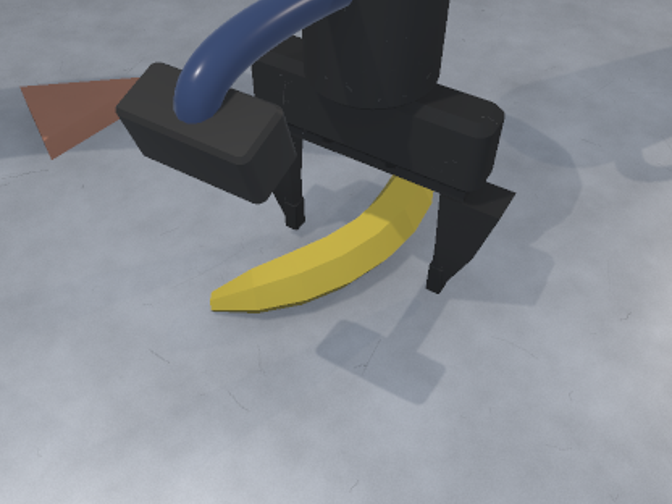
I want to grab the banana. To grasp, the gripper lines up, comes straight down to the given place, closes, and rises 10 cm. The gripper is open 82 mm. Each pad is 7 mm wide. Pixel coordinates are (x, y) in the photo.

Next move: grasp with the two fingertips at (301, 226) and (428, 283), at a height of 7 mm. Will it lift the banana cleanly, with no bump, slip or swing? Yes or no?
Yes
